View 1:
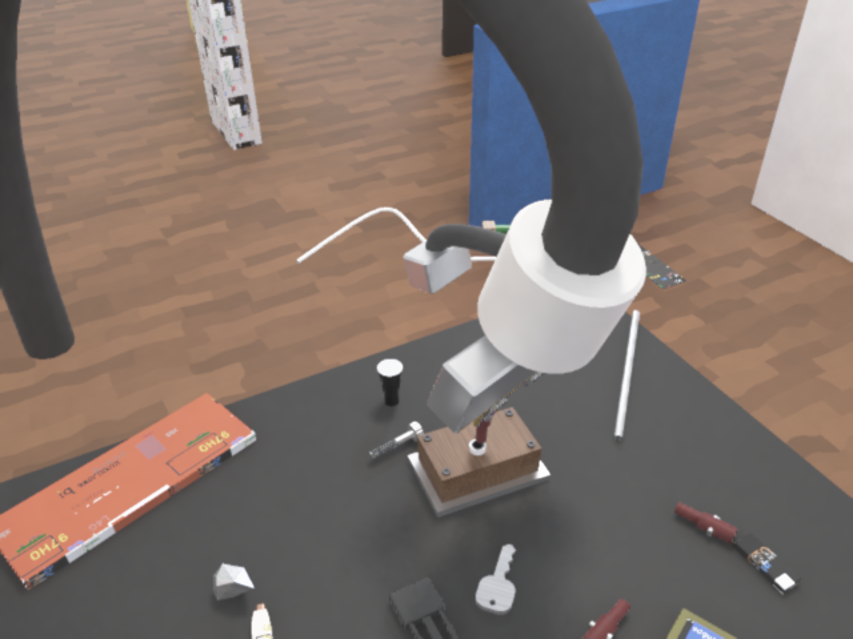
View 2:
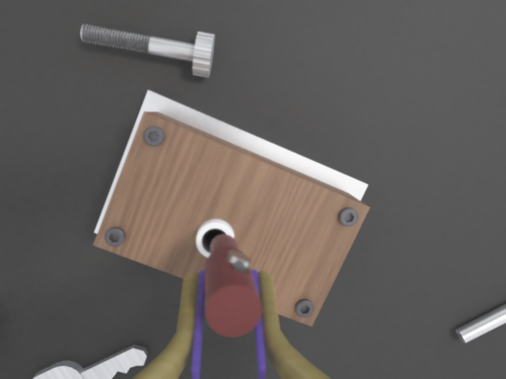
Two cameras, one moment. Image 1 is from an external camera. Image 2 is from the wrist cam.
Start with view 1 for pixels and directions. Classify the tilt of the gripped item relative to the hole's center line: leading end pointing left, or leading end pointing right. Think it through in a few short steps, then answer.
Leading end at (480, 439)
10 mm back along its center line: (481, 429)
If it were straight, that would be at (481, 429)
The difference has a component of 0.6 px right
At about 1.45 px/mm, that's 0.6 / 1.45 = 0.4 mm
Its rear end leans asin(0.4 / 10) = 2° that way, so its leading end points left
So: left
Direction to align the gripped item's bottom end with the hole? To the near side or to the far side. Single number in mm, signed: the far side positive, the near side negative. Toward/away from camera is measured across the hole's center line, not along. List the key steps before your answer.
View 1: leading end at (480, 439), hole at (477, 444)
View 2: leading end at (223, 246), hole at (215, 241)
Let g be the gap along the axis, d the offset away from view 1's camera, and s the offset to the right in view 1
s ≈ 2.0 mm
In view 1 it looks 3.8 mm out along the axis: 0.68 g + 0.73 d = 3.8
In view 2 it looks 1.3 mm out along the axis: 0.31 g - 0.68 d + 0.66 s = 1.3
Solving: g = 3.7 mm, d = 1.7 mm
So: -1.7
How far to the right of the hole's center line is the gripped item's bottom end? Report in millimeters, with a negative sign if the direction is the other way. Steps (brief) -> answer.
Leading end at (480, 439), hole at (477, 444)
Gap along the axis ≈ 3.7 mm
Pushed straight in, it lands at (480, 443)
Its miss has a component of 2.9 px right
Scale that way ≈ 1.43 px/mm
Offset = 2.9 / 1.43 = 2.0 mm
So: +2.0
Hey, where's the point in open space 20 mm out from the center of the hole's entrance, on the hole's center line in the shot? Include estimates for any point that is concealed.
(478, 424)
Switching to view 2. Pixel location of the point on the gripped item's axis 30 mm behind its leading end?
(230, 290)
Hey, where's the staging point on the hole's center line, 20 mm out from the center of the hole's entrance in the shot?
(212, 265)
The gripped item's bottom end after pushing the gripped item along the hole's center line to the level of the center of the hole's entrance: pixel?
(223, 242)
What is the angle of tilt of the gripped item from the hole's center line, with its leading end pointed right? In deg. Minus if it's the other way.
-4
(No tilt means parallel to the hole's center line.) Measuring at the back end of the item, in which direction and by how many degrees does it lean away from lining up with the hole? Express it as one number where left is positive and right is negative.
-4°
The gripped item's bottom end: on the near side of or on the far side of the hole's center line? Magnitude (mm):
far side, 0.3 mm
